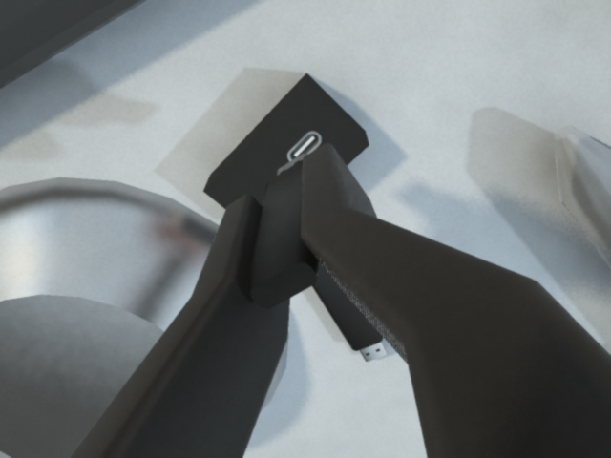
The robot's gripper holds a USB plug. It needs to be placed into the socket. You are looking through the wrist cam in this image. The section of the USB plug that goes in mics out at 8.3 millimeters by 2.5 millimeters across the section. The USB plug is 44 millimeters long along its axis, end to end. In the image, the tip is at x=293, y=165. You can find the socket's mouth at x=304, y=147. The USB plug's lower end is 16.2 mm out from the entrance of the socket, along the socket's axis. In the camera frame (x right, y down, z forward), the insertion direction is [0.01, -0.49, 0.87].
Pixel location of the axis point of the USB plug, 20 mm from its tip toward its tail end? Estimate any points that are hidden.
x=290, y=208
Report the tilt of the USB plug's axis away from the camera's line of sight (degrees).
22.4
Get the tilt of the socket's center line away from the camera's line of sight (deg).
20.5
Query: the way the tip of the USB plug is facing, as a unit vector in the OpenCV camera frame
[0.01, -0.49, 0.87]
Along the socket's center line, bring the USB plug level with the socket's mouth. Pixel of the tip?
x=295, y=139
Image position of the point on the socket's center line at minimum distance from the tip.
x=303, y=174
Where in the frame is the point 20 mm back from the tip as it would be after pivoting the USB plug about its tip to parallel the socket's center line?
x=290, y=208
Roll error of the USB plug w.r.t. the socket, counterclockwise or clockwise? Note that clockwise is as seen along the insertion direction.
Clockwise
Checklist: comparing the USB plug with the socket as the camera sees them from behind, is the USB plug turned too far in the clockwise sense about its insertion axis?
Yes
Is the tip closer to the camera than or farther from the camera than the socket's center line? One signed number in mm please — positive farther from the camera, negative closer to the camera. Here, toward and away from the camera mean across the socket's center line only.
-2.0
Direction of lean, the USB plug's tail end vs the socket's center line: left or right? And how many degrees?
0.2° left
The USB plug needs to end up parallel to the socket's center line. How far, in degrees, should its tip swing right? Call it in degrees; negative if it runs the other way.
-0.2
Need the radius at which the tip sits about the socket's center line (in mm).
2.9
